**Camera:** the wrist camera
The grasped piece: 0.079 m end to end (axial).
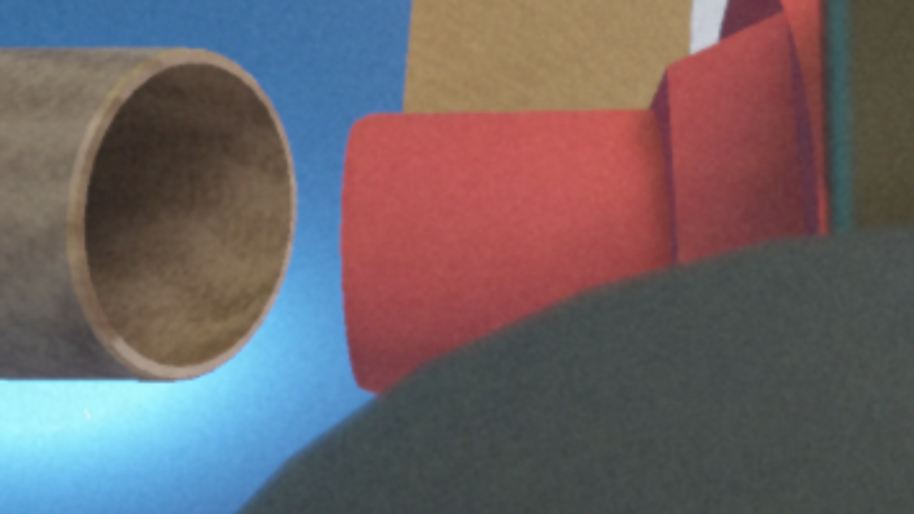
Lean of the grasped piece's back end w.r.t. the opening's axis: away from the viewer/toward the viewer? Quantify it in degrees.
away, 21 degrees

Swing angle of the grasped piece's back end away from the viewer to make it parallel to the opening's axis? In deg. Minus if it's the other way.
-21

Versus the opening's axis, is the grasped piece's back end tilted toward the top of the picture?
yes

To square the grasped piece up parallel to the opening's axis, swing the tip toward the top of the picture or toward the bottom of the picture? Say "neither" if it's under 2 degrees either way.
up

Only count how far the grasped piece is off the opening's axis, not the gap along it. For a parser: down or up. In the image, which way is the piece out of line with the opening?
down

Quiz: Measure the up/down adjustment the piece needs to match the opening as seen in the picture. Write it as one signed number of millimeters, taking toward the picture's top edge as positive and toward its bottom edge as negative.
+3.9 mm

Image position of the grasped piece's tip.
(361, 253)

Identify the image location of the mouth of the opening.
(202, 213)

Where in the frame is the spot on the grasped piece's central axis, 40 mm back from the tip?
(760, 231)

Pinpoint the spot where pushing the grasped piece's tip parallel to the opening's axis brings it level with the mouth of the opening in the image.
(200, 252)

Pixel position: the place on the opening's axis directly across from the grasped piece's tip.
(362, 214)

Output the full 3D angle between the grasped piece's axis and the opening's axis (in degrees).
21 degrees
